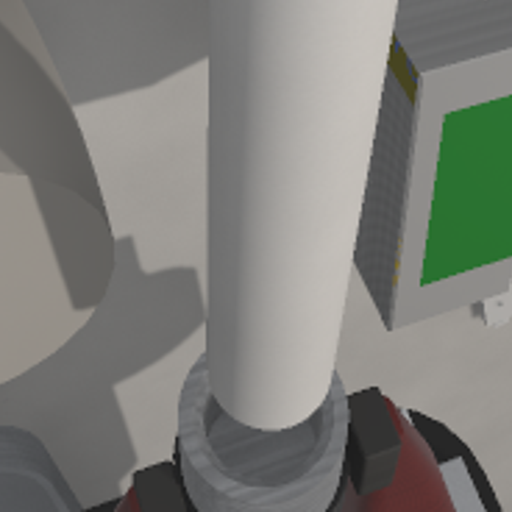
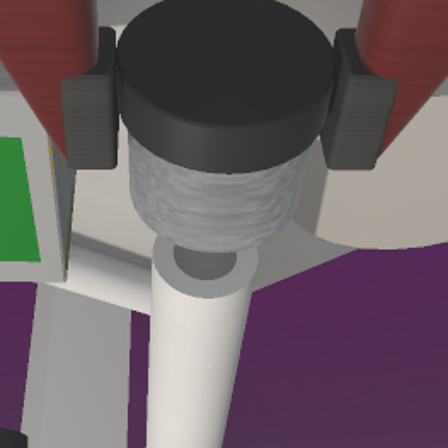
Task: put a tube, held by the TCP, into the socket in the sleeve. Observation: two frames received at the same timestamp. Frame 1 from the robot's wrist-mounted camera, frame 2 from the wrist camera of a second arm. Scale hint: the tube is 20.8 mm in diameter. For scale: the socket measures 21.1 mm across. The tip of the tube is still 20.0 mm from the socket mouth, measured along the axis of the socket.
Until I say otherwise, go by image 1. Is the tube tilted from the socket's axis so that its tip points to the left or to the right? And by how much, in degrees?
Left, 1.1°
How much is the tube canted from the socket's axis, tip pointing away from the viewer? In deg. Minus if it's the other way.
-0.1
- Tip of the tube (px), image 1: [269, 364]
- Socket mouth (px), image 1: [263, 411]
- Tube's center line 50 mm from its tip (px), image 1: [283, 209]
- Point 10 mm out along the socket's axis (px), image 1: [264, 388]
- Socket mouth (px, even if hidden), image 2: [213, 184]
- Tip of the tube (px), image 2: [205, 253]
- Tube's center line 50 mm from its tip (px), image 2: [191, 377]
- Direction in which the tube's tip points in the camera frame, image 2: [0.04, -0.71, -0.70]
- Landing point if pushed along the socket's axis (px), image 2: [210, 186]
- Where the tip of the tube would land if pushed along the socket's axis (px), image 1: [267, 413]
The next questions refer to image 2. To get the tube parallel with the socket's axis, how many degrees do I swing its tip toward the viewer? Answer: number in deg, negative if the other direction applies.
0.4
